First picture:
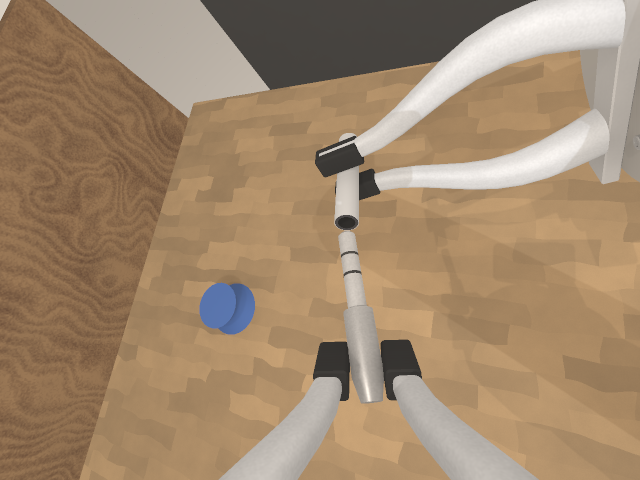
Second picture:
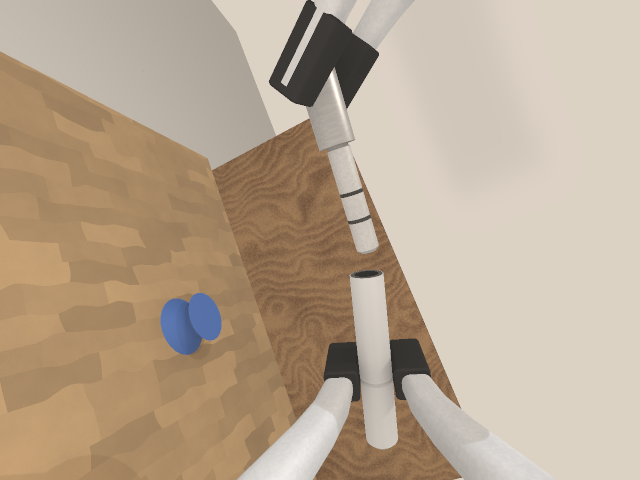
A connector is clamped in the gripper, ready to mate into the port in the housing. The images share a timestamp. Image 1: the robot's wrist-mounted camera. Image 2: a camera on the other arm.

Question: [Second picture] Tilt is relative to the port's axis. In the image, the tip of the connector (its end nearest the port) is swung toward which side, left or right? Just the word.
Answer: right
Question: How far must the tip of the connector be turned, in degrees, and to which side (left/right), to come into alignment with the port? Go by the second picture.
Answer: 11 degrees, left
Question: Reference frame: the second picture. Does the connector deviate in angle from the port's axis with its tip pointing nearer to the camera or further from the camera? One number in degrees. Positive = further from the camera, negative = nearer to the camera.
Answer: 5
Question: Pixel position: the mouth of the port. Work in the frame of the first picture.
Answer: (346, 222)
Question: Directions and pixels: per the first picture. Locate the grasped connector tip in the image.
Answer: (346, 233)
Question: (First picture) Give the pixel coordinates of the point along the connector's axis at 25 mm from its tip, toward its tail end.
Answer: (355, 296)
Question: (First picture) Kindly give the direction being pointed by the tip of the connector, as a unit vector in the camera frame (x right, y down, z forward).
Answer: [-0.09, -0.86, 0.50]
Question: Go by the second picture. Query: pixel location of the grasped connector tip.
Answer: (368, 250)
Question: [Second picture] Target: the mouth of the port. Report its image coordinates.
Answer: (366, 274)
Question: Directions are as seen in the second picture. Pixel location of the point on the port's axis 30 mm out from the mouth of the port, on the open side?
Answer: (356, 167)
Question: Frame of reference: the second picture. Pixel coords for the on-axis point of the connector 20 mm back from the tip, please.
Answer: (348, 182)
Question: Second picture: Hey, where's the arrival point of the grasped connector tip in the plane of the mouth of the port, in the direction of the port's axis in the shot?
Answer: (370, 274)
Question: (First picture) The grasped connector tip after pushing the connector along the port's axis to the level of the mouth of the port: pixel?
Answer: (346, 220)
